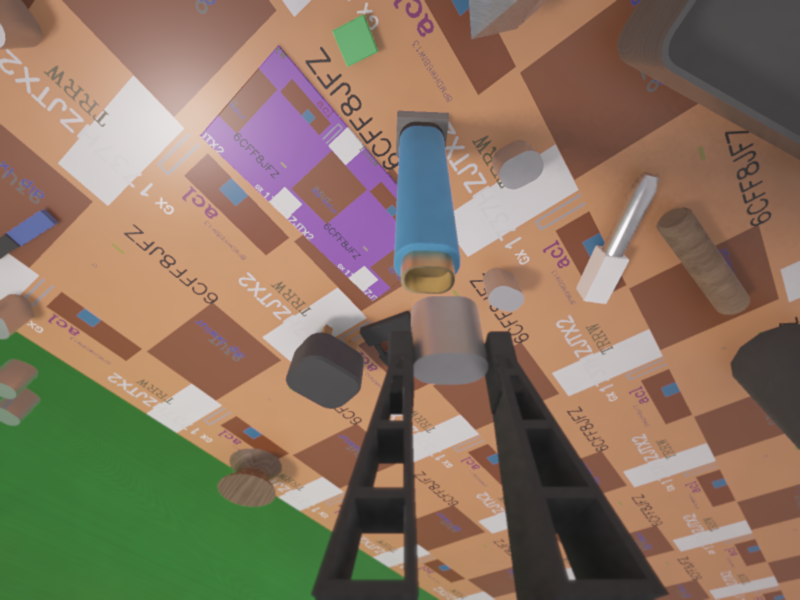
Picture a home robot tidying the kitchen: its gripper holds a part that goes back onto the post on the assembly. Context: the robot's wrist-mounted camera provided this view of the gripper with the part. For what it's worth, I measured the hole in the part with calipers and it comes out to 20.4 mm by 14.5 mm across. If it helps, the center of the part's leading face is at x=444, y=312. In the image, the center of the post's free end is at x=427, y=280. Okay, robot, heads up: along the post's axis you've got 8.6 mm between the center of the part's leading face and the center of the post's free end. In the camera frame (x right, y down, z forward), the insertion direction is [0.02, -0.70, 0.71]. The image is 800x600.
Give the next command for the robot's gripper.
Tilt the part's tail end 3 degrees toward the camera, pivoting on its leading end. Move the part 4.8 mm left and 7.2 mm toward the camera. Then slide it straight on.
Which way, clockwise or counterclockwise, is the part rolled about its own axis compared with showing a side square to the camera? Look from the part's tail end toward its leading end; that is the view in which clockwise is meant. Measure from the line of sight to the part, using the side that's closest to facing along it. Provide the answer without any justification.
clockwise
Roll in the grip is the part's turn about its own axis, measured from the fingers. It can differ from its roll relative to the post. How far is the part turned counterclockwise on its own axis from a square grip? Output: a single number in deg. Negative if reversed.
0
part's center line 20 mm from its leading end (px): x=449, y=361
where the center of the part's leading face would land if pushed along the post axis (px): x=442, y=294
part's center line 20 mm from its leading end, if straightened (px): x=447, y=359
